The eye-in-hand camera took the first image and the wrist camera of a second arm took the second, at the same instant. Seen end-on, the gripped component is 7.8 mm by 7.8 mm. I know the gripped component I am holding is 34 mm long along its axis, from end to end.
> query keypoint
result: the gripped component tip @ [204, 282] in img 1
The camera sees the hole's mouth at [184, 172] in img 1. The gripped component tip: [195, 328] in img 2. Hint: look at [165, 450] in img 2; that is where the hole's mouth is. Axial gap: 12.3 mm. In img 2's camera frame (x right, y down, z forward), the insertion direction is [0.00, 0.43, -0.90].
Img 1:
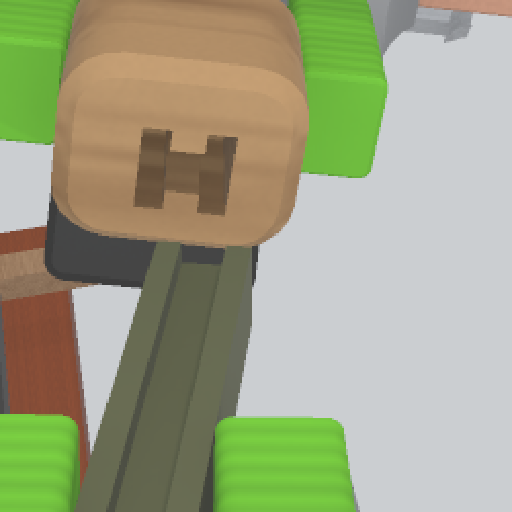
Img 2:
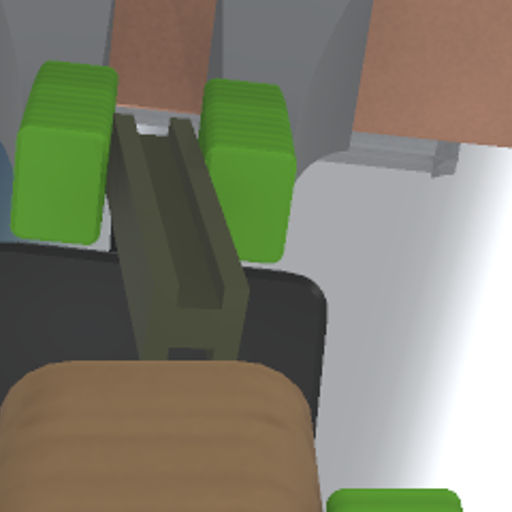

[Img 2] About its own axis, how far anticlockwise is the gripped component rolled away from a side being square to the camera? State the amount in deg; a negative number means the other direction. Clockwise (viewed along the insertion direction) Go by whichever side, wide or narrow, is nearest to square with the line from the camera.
21
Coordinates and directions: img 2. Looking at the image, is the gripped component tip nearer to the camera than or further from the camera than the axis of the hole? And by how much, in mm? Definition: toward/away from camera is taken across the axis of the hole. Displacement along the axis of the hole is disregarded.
2.7 mm nearer
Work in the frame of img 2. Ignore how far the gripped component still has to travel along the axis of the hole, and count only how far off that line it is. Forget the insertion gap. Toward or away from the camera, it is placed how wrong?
Too much toward the camera
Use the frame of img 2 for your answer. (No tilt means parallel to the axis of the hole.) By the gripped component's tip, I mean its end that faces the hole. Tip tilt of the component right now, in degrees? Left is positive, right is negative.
-8°
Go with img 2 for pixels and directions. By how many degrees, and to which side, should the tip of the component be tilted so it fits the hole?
8° to the left
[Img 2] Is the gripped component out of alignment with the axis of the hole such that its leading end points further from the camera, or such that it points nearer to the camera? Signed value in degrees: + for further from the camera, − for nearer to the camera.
0
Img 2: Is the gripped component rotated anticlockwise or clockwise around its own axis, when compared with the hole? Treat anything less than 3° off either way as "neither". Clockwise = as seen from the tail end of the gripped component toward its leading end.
Anticlockwise
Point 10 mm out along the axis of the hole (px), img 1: [183, 237]
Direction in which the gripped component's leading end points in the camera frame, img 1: [0.17, -0.46, 0.87]
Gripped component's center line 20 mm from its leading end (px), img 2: [163, 213]
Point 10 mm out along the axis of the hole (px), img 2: [167, 372]
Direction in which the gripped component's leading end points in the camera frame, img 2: [0.14, 0.42, -0.89]
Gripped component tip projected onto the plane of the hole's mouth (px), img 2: [195, 420]
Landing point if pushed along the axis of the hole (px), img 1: [205, 200]
